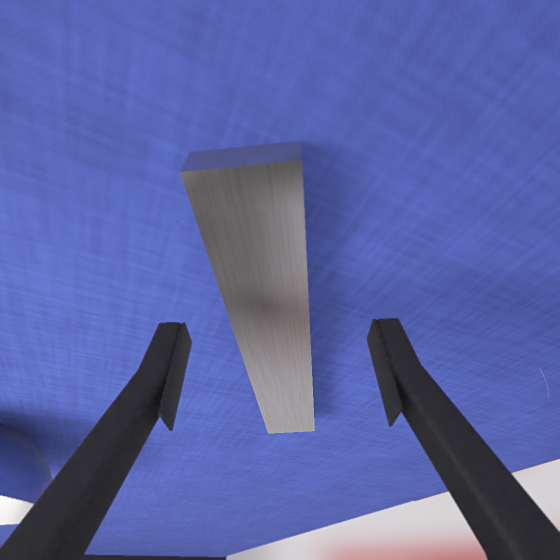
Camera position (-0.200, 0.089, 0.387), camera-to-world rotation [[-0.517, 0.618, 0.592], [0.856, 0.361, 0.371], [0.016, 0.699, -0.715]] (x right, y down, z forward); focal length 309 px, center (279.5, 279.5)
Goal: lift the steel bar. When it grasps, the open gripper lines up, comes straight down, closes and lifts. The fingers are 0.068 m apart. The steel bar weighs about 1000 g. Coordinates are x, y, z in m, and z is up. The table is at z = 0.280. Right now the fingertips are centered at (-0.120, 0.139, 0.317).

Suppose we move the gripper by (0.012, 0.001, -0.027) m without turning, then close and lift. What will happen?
It swings in the fingers, since they grip too far from its center of mass.

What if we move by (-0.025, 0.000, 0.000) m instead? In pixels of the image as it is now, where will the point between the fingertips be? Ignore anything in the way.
(318, 291)

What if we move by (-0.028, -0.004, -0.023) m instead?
(306, 237)

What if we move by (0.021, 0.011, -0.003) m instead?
(275, 357)
